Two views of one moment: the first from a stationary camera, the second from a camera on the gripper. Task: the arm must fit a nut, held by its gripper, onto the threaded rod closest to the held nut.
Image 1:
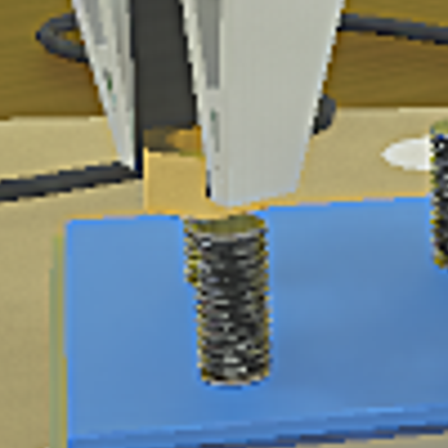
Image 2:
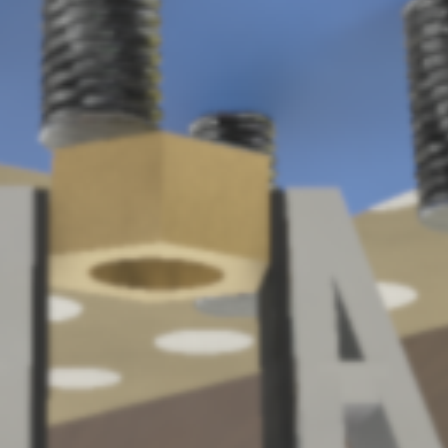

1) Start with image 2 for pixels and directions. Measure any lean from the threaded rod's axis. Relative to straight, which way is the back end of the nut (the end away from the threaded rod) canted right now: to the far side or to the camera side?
Far side

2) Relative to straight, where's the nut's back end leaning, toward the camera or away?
It's leaning away from the camera.

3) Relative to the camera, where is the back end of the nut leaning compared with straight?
Away from the camera

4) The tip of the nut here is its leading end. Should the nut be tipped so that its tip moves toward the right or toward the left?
Its tip should move toward the left.

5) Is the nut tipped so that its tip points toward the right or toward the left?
Its tip points toward the right.

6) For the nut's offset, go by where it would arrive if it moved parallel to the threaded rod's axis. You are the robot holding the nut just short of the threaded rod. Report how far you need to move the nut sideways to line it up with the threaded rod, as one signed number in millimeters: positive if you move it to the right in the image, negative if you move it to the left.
-4.4 mm

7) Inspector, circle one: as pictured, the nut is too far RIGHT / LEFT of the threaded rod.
Right

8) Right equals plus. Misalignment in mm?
4.4 mm
